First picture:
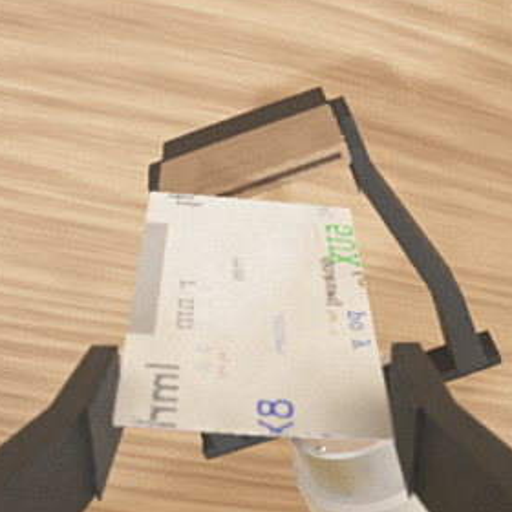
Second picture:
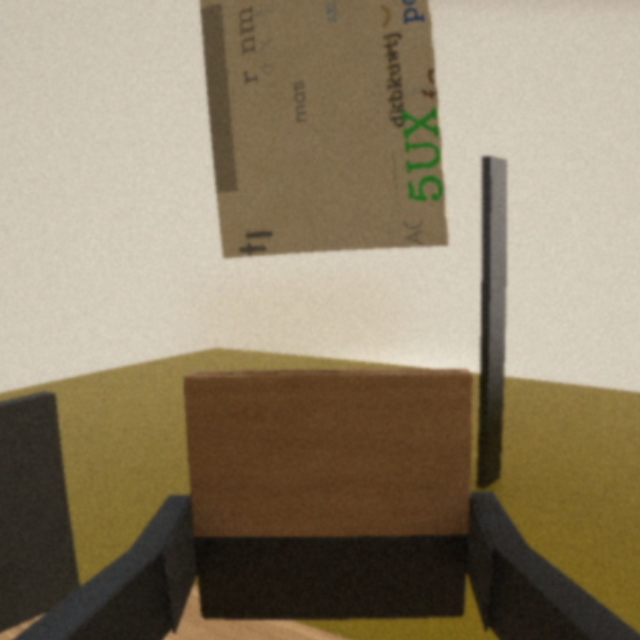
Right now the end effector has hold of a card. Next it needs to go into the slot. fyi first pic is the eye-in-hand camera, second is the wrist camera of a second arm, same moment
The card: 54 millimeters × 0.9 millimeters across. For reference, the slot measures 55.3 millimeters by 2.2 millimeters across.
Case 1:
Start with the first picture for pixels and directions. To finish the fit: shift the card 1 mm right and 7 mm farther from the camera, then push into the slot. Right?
Not yet. Tilt the card's tail end 3 deg right and 5 deg closer to the camera, pivoting on its tip. Roll it 26 deg counterclockwise, as seen from its tail end. Then make that move, and guide it straight in.
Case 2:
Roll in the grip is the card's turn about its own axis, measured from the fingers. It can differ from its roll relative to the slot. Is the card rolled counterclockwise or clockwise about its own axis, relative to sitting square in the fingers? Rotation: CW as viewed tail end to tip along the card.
Clockwise
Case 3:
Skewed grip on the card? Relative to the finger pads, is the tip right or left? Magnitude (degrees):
Left, 2 deg
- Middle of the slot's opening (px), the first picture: (253, 185)
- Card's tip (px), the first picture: (250, 201)
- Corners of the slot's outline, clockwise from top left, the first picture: (167, 213), (339, 152), (341, 158), (170, 219)
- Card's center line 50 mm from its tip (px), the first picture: (252, 316)
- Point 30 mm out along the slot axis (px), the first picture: (260, 231)
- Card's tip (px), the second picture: (328, 251)
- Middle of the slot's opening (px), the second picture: (328, 371)
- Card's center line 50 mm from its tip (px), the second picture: (308, 23)
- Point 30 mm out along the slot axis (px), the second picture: (326, 226)
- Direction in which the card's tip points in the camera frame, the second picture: [0.08, 0.95, 0.31]
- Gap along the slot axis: 25 mm
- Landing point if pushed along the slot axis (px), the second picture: (329, 366)
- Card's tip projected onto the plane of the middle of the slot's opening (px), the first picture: (246, 164)
